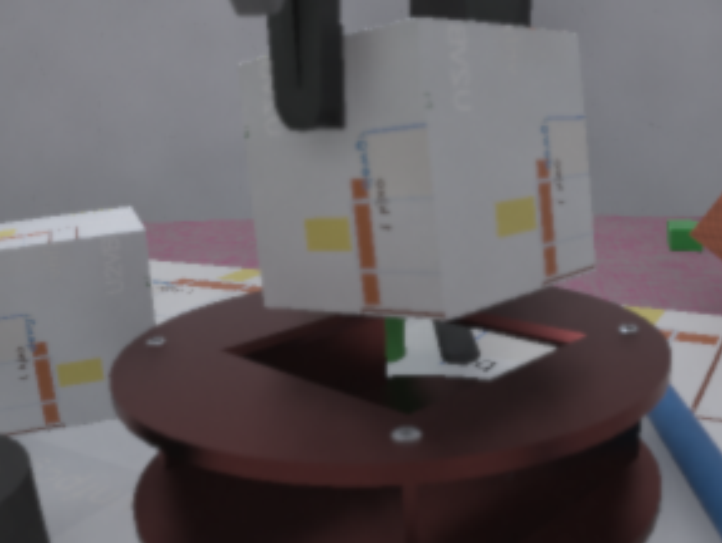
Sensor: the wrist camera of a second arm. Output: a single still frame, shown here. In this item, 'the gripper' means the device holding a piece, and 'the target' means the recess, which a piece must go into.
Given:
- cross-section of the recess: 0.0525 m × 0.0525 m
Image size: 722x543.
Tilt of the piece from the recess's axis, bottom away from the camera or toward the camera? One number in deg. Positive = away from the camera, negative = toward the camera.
-5
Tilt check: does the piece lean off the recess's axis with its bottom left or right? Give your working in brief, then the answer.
Bottom at (431, 288)
50 mm back along its center line: (410, 57)
If it were straight, that would be at (427, 54)
The difference has a component of 17.3 px left
At about 4.78 px/mm, that's 17.3 / 4.78 = 3.6 mm
Its back end leans asin(3.6 / 50) = 4° that way, so its bottom points right
Answer: Right
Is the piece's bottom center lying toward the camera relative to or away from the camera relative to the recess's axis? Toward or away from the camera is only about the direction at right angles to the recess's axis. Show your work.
Bottom at (431, 288), recess at (403, 342)
Gap along the axis ≈ 10.3 mm
Pushed straight in, it lands at (433, 333)
Its miss has a component of 8.0 px away from the camera
Scale that way ≈ 1.4 px/mm
Offset = 8.0 / 1.4 = 5.7 mm
Answer: Away
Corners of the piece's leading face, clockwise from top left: (264, 307), (422, 266), (595, 270), (445, 321)
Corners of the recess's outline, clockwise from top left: (232, 349), (400, 298), (573, 335), (407, 408)
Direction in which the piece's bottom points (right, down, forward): [0.09, 0.97, 0.22]
